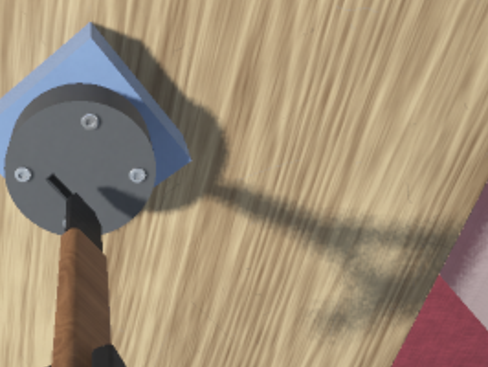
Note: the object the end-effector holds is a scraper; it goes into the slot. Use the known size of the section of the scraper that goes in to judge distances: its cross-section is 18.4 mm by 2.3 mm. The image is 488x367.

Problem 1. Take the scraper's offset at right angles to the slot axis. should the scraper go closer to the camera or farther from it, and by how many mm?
farther from the camera, 2.1 mm
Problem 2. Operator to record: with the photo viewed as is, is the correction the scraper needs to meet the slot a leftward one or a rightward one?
Leftward
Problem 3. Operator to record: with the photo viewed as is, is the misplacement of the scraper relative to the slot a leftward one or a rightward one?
Rightward
